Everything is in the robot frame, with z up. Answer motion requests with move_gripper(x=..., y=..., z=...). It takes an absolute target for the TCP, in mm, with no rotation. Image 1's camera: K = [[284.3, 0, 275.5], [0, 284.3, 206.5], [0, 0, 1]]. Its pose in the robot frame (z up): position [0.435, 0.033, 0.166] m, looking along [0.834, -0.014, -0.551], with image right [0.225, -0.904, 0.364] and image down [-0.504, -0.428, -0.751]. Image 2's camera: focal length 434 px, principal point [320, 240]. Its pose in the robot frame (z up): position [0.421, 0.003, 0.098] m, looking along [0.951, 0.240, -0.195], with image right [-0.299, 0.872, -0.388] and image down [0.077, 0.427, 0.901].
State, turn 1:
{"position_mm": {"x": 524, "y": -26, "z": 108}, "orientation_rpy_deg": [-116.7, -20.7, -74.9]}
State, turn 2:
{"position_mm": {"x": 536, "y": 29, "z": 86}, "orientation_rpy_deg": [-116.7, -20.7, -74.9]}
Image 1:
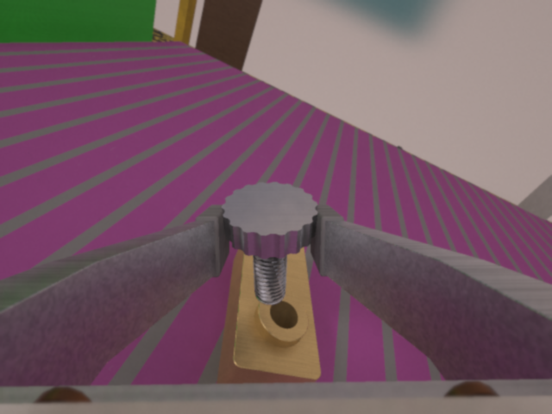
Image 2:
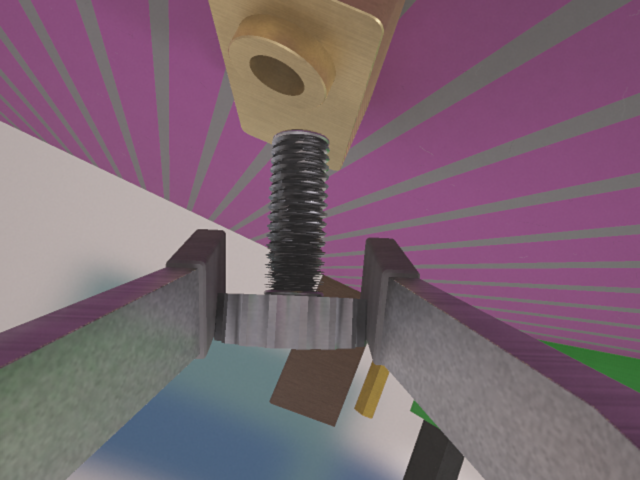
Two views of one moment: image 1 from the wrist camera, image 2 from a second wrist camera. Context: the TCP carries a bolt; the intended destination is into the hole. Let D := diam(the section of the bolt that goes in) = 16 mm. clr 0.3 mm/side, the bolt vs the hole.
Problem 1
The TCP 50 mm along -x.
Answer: move_gripper(x=486, y=29, z=86)
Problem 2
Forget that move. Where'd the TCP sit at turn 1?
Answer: {"x": 524, "y": -26, "z": 108}
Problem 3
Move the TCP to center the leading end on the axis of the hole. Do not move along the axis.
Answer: move_gripper(x=539, y=16, z=86)
